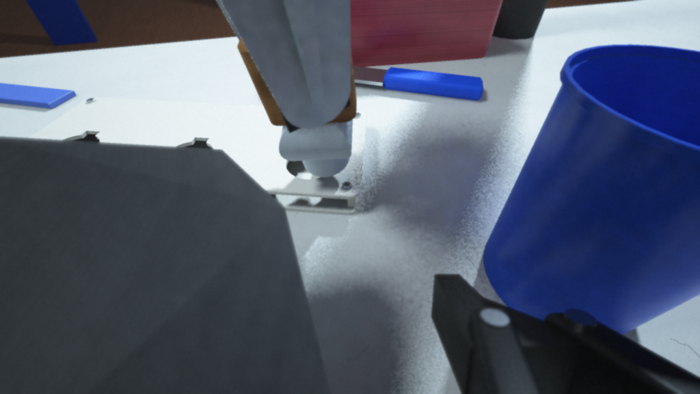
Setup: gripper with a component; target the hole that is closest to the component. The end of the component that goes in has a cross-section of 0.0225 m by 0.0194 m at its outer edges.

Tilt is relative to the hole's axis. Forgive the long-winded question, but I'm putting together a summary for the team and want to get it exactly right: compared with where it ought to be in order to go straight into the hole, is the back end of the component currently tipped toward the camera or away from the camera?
Toward
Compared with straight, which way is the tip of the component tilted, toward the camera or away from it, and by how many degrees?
Away from the camera, 12°
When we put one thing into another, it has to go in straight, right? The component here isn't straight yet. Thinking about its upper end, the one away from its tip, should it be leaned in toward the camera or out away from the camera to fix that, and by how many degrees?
Out away from the camera, 12 degrees.
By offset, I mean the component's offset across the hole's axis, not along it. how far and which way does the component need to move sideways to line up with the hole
7.0 mm left
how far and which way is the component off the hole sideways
7.0 mm right
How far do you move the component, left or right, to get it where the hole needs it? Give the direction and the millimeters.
7.0 mm left
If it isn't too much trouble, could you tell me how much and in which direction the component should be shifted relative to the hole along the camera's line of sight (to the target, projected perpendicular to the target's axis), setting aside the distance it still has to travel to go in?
6.3 mm away from the camera
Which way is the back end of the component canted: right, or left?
It's canted left.
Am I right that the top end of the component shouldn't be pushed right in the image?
No
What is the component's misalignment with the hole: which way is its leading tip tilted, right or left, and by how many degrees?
Right, 8 degrees
